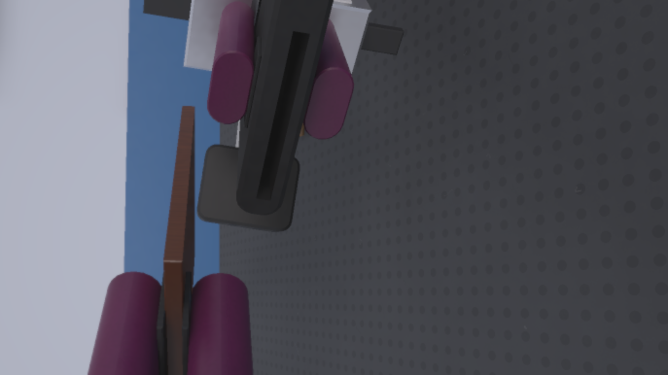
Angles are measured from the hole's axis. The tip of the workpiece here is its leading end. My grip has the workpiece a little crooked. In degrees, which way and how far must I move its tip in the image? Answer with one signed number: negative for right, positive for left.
-3°

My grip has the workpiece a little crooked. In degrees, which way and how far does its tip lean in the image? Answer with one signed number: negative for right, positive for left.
3°

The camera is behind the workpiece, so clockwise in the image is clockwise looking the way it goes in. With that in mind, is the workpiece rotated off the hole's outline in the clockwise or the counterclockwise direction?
It's rotated off in the counterclockwise direction.

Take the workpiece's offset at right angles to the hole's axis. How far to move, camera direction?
20.3 mm toward the camera.

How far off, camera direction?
20.3 mm too far from the camera.

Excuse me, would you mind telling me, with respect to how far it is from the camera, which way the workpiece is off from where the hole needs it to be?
Too far from the camera

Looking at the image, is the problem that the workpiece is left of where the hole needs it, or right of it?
It's left of it.
